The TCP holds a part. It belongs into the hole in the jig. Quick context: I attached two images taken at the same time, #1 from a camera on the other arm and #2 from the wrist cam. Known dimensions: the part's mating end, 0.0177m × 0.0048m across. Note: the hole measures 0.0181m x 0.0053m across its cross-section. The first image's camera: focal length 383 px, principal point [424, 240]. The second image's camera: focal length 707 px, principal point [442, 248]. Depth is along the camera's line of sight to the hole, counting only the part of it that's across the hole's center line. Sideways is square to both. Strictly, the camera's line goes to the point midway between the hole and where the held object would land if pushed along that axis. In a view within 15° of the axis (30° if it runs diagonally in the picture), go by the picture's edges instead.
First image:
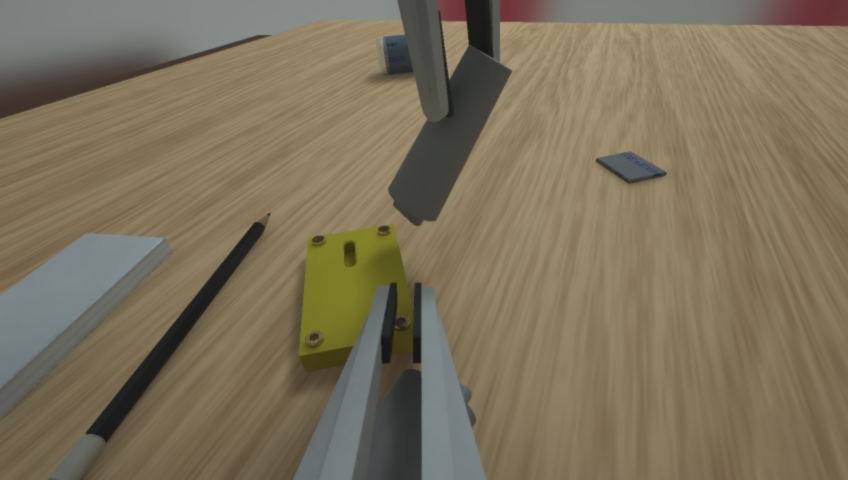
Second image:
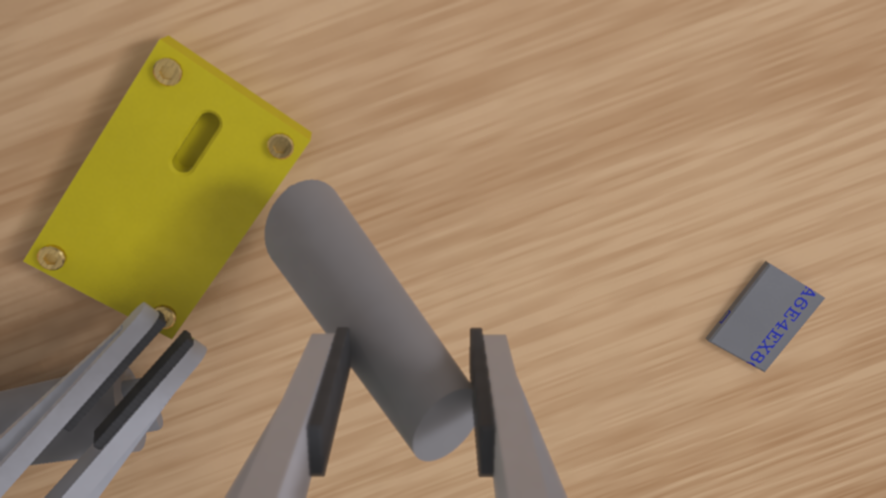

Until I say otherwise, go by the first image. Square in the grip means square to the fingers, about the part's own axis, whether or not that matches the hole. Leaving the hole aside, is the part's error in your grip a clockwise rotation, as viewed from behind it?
Yes
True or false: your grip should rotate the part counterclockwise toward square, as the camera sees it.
True
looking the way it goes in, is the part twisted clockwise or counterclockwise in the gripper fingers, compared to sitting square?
clockwise
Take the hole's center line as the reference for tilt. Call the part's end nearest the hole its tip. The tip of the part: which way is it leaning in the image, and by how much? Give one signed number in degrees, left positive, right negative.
30.3°
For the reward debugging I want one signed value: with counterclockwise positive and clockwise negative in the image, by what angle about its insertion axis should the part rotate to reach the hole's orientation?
-36.6°
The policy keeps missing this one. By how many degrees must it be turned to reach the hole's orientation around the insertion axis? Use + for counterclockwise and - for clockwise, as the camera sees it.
-36.6°
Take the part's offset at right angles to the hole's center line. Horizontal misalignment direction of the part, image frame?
right
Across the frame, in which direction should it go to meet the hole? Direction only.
left
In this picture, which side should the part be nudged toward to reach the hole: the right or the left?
It should be nudged toward the left.
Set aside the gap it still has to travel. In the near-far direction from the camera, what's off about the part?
It's too far from the camera.
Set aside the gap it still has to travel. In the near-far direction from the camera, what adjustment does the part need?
Move it nearer the camera.
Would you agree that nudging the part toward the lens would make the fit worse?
No
